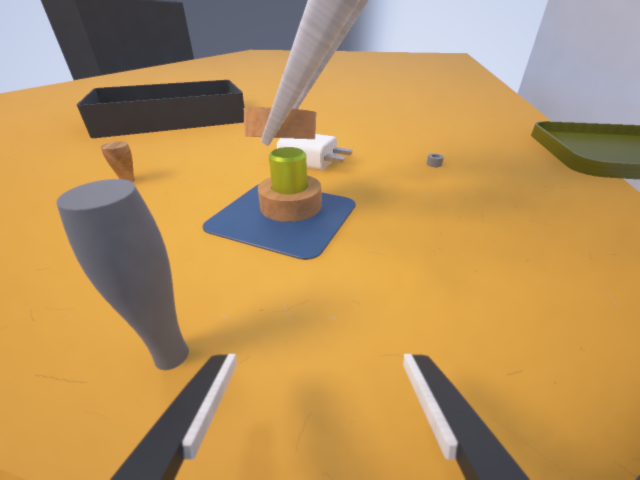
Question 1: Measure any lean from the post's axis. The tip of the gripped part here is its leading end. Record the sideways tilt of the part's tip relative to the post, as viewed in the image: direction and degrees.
Left, 5°
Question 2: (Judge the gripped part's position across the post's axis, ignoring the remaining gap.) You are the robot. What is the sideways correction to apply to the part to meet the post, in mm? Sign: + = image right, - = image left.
+3.9 mm
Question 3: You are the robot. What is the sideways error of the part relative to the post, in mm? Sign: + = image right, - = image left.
-3.9 mm
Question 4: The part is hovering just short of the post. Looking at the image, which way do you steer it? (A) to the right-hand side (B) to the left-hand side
A
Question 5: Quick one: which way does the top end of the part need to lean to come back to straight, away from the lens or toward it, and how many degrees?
Toward the lens, 16°
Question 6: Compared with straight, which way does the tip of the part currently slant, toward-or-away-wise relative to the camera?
Toward the camera
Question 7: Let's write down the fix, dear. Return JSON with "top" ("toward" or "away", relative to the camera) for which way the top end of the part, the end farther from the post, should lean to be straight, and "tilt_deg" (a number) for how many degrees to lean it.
{"top": "toward", "tilt_deg": 16}
